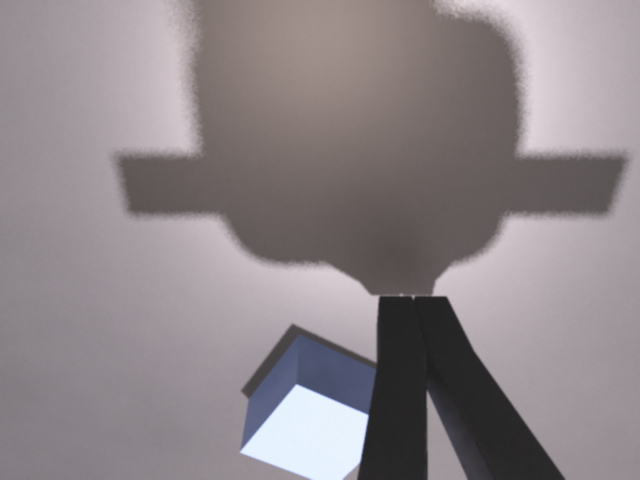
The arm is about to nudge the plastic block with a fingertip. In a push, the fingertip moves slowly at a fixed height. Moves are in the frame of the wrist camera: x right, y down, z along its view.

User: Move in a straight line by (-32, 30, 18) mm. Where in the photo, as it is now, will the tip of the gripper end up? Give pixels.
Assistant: (302, 396)

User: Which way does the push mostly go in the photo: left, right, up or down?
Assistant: left

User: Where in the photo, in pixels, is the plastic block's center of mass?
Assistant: (316, 412)

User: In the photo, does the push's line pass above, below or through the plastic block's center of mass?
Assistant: Above it

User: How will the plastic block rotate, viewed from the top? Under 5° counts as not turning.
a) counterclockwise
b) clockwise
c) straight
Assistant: a
